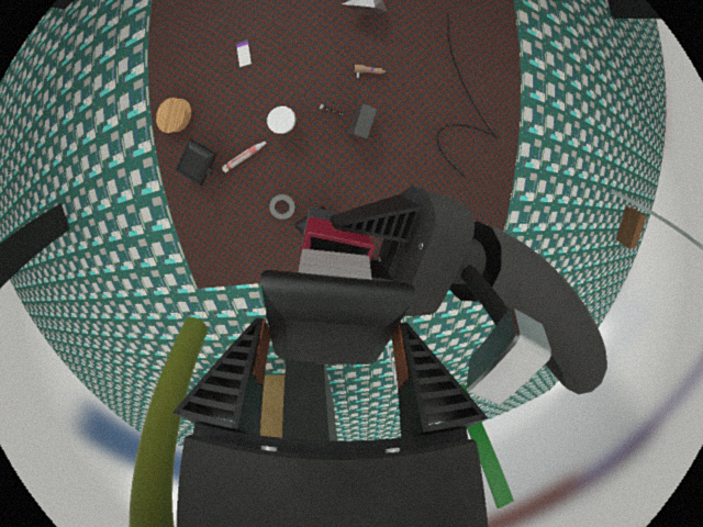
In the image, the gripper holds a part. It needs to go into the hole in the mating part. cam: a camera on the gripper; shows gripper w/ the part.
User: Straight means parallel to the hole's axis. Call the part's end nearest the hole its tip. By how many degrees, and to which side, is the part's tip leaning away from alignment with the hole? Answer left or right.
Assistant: 7 degrees, right
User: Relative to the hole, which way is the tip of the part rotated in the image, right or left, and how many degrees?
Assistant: Right, 7 degrees
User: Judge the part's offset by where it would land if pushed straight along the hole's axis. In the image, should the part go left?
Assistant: No
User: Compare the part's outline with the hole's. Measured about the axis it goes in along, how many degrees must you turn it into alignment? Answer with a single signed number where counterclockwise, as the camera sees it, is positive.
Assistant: -7 degrees
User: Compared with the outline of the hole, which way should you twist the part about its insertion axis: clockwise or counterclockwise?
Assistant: Twist it clockwise.
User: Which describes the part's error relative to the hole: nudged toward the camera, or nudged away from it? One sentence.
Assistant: It's nudged toward the camera.
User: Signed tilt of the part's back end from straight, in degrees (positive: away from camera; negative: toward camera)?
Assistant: +14°
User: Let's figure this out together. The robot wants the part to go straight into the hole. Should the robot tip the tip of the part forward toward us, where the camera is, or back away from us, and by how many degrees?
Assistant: Back away from us, 14 degrees.
